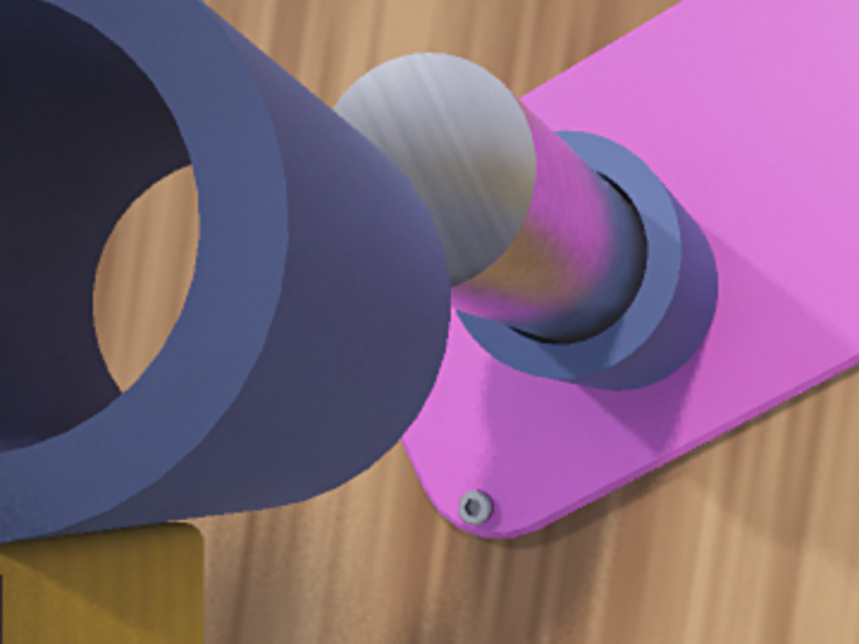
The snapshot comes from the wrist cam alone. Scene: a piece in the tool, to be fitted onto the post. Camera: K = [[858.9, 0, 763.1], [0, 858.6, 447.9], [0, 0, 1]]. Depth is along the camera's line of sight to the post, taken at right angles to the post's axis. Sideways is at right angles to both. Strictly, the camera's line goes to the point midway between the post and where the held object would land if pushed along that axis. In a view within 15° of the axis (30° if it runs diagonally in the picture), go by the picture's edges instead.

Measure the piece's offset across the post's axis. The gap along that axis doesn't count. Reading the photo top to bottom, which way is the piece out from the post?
Toward the bottom

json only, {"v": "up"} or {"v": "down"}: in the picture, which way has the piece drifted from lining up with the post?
{"v": "down"}

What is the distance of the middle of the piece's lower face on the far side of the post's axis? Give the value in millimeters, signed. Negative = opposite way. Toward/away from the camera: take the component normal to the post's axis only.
1.5

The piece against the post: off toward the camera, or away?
away

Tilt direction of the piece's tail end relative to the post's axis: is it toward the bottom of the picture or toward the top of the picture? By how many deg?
4 degrees up

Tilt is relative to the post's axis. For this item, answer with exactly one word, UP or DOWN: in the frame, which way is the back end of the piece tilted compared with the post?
UP

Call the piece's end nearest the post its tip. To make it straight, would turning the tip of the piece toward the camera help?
Yes

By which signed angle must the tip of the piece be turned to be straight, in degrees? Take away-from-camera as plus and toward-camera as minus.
-9°
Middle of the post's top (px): (422, 172)
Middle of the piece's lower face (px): (245, 304)
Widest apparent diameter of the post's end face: 240 px
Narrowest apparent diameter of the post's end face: 220 px
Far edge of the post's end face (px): (320, 134)
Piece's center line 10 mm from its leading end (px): (117, 267)
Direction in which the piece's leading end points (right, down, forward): [-0.03, 0.00, 1.00]
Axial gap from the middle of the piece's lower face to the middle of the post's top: 8.9 mm
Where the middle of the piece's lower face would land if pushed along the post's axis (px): (344, 326)
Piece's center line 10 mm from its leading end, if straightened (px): (80, 267)
